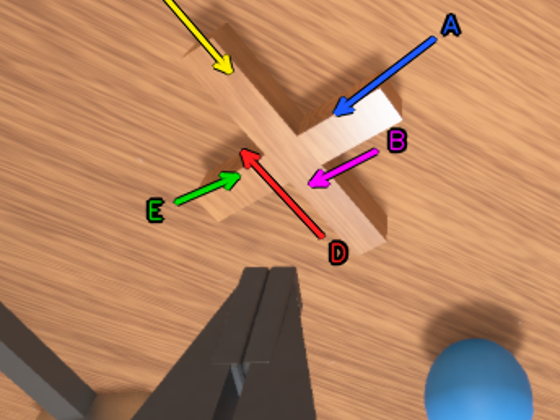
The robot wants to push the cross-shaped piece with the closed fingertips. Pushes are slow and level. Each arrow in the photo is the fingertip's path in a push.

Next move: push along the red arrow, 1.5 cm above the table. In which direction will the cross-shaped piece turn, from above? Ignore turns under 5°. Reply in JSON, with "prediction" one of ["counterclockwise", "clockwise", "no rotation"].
{"prediction": "clockwise"}
